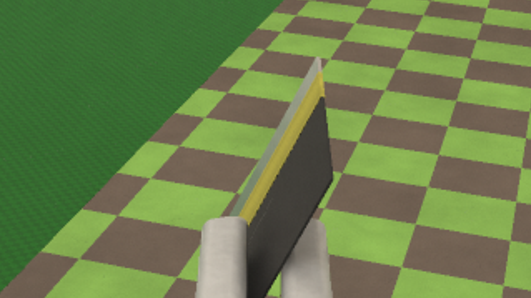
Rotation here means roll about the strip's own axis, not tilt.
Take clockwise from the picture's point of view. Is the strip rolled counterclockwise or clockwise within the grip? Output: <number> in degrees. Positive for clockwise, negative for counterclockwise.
26
